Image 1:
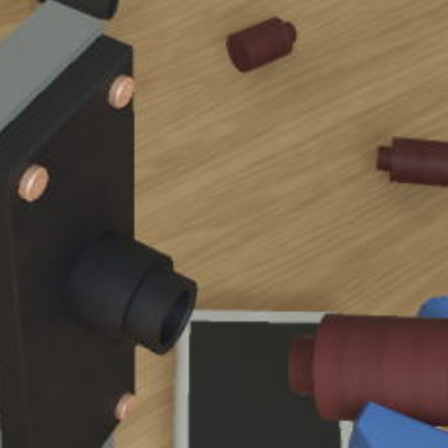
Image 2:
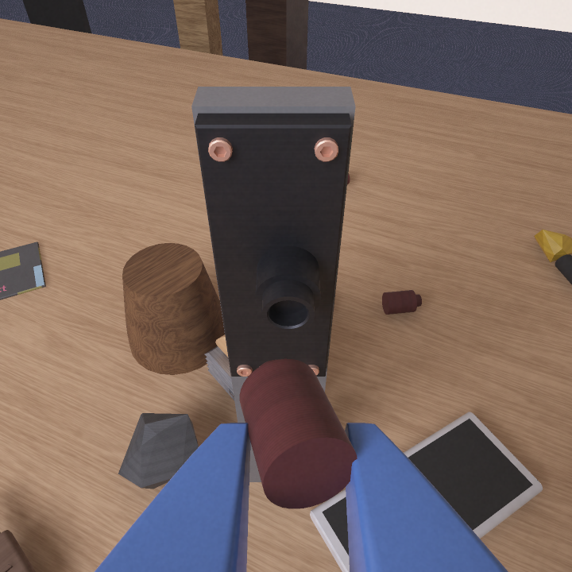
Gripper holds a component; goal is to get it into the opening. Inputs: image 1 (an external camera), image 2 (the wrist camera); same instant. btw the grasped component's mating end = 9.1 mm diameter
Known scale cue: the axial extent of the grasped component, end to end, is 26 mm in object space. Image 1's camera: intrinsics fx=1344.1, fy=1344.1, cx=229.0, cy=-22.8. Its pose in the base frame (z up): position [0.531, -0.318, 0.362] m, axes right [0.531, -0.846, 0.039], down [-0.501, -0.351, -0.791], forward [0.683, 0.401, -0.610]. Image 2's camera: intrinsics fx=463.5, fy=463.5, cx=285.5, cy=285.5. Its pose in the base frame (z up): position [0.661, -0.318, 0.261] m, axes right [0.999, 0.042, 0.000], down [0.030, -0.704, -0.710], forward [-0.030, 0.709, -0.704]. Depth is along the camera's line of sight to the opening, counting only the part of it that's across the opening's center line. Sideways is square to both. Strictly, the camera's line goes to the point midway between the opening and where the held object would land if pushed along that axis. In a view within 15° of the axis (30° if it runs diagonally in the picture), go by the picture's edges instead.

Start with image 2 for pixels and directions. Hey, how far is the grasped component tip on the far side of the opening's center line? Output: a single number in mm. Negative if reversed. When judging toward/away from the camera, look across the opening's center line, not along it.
-8

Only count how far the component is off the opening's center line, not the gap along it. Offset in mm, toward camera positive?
8 mm

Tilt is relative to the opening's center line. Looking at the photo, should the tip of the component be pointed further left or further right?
It should be pointed further right.

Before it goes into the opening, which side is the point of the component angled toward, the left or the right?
It's angled toward the left.

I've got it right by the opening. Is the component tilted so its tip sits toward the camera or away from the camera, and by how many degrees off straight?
Tip away from the camera, 16°

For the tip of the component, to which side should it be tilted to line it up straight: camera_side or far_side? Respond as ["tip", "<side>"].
["tip", "camera_side"]
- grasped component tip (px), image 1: (295, 364)
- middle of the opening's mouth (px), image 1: (176, 317)
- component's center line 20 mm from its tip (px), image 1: (416, 370)
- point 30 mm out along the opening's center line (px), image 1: (329, 393)
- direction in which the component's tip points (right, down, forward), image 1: [-0.95, 0.05, 0.32]
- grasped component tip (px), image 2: (273, 376)
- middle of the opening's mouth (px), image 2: (288, 315)
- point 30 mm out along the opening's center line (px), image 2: (288, 416)
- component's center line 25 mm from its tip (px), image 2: (308, 467)
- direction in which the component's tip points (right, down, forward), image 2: [-0.27, -0.46, 0.85]
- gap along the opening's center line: 25 mm
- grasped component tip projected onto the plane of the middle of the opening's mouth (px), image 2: (275, 293)
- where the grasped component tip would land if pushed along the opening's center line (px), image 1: (167, 301)
